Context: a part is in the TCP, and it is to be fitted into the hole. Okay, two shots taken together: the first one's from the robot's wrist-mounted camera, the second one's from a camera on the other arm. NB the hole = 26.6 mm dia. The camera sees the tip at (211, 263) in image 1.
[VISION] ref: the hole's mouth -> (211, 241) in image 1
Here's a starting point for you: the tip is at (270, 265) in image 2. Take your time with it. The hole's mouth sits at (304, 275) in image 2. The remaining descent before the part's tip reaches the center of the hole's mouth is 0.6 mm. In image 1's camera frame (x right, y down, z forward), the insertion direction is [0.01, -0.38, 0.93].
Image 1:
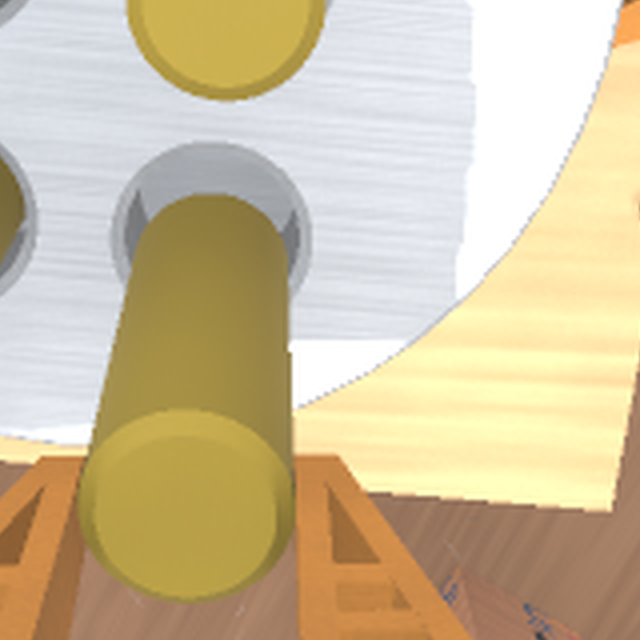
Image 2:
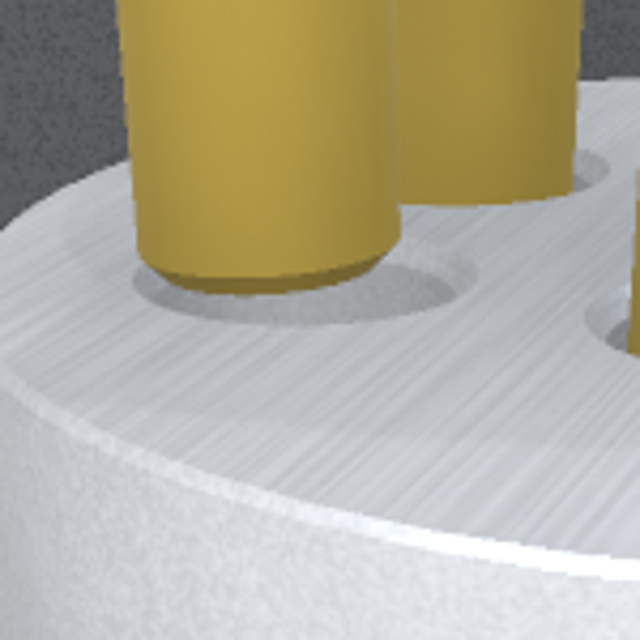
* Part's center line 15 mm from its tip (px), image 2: (259, 86)

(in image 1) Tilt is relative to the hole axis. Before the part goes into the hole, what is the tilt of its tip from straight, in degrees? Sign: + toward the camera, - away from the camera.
+3°

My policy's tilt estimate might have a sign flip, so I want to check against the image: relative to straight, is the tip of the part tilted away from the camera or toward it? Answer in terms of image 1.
The tip is tilted toward the camera.
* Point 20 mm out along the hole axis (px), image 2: (303, 32)
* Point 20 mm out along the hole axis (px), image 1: (206, 280)
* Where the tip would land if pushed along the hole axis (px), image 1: (211, 262)

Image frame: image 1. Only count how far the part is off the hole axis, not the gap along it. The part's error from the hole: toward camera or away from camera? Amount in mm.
Away from camera, 3.2 mm.

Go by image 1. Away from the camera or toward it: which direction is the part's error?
Away from the camera.
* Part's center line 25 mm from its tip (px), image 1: (205, 323)
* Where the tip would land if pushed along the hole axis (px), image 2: (270, 272)
